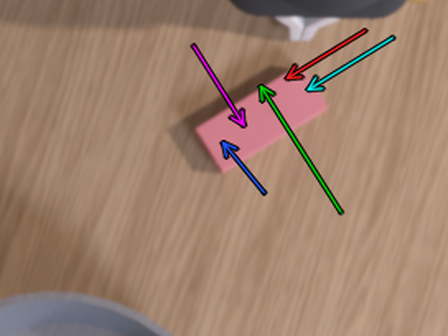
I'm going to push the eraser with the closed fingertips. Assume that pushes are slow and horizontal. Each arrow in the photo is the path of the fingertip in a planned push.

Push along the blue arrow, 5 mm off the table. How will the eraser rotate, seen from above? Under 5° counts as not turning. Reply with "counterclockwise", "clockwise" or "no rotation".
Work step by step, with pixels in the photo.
The push goes from (264, 192) to (223, 142).
In the photo, it goes mostly up.
The center of mass is at (261, 119).
The push's line passes left of the center of mass.
Pushing up, left of the center of mass, turns it clockwise.
Answer: clockwise
